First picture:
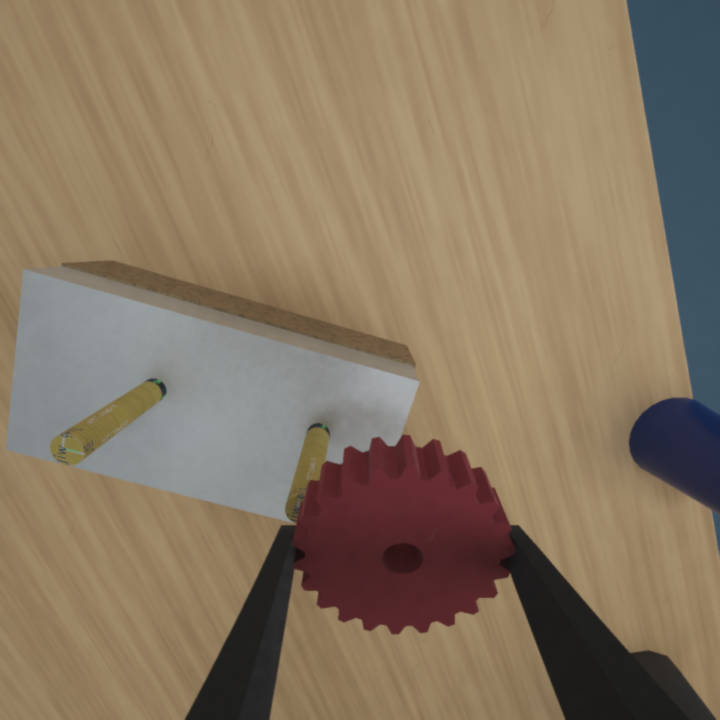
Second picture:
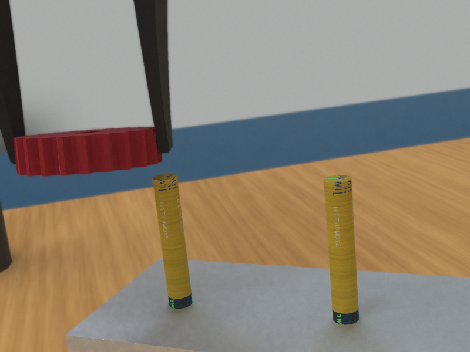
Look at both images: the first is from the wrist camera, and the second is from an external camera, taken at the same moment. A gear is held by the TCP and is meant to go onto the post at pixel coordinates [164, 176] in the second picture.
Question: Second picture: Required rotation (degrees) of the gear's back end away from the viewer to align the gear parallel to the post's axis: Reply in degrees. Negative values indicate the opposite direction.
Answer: -7
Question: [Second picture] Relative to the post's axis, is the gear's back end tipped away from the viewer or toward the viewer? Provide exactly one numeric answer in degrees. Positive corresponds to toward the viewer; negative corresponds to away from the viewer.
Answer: -7
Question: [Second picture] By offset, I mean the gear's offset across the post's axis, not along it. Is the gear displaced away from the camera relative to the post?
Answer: Yes
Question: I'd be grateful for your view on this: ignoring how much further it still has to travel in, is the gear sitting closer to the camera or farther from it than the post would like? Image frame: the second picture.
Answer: farther
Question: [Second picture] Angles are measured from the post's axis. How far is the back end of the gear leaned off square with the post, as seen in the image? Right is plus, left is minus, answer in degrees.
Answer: 3°
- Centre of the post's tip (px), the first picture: (301, 510)
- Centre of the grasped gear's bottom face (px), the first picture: (398, 520)
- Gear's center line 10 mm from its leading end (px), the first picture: (401, 549)
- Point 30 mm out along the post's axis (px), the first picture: (283, 591)
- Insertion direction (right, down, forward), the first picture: [0.00, -0.25, 0.97]
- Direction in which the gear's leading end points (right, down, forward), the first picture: [0.02, -0.38, 0.93]
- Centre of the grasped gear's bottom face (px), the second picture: (91, 166)
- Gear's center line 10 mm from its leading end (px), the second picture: (88, 140)
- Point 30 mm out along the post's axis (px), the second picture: (154, 97)
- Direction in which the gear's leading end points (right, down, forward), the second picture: [0.07, 0.99, 0.12]
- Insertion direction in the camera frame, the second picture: [0.10, 0.96, 0.25]
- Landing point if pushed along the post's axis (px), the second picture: (93, 182)
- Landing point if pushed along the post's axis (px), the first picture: (397, 506)
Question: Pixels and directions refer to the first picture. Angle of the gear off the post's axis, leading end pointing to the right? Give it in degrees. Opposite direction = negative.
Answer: 1
